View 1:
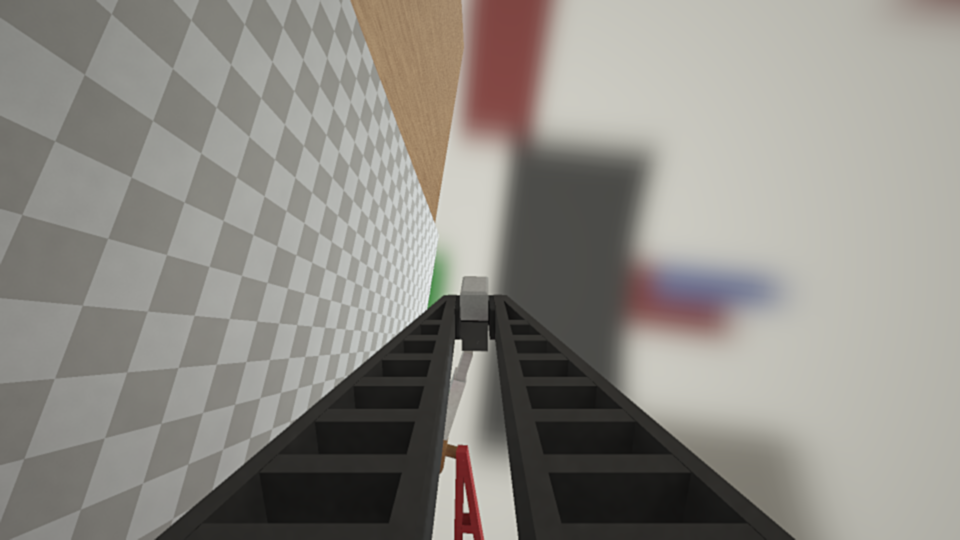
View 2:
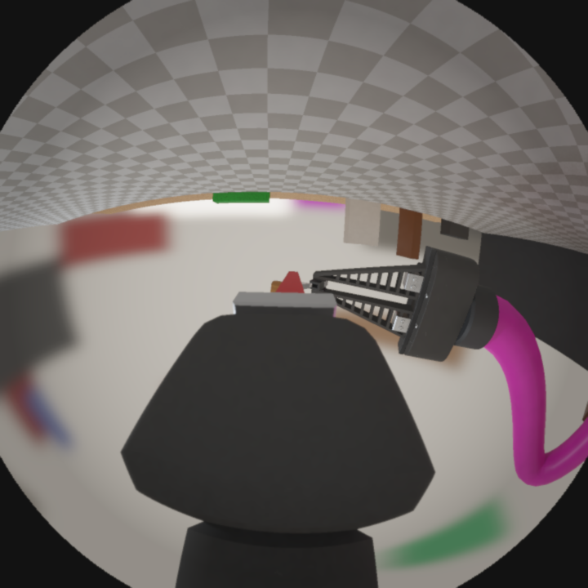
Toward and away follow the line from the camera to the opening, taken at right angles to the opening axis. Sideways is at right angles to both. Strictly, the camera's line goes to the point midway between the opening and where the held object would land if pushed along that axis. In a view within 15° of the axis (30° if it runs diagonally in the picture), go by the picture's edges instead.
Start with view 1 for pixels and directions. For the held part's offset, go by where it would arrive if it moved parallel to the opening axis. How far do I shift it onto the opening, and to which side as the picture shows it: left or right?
2.5 mm to the right
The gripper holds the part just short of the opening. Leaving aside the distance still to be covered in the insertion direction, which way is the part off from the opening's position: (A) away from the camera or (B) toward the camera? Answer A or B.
A
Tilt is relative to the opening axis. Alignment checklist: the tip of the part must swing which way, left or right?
left
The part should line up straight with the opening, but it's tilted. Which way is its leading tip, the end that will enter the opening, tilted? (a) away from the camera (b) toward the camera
a
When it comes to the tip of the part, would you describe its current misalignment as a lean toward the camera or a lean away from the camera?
Away
